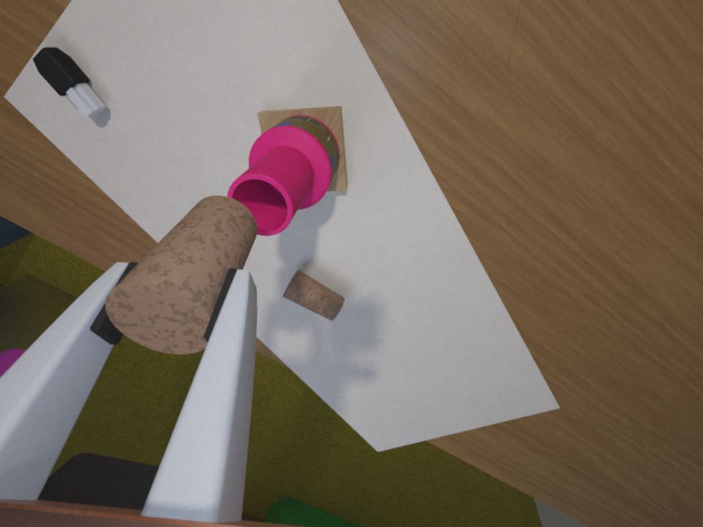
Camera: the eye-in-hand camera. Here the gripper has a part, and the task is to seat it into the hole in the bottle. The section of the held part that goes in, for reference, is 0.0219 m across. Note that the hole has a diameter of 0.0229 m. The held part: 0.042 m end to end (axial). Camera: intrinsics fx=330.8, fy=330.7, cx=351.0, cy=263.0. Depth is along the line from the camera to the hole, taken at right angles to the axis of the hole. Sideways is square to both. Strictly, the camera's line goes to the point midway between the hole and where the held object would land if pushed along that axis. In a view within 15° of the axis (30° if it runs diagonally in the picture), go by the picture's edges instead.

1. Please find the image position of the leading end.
[225, 224]
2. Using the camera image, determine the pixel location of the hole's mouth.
[259, 206]
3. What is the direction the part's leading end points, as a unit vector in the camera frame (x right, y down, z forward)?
[0.04, -0.61, 0.79]
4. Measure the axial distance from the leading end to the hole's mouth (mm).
28 mm
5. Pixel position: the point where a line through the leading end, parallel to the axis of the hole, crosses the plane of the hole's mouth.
[256, 192]
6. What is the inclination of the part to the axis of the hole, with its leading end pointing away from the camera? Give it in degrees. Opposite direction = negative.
-0.9
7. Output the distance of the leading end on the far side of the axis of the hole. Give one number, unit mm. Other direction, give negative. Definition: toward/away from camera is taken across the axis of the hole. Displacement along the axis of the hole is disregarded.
-4
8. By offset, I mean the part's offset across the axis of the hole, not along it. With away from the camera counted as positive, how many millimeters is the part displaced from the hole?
-4 mm
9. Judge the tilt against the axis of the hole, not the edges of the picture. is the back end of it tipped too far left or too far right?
right
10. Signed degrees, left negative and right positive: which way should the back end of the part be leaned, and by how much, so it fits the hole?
-5.9°
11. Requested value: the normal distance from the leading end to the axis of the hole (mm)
6 mm
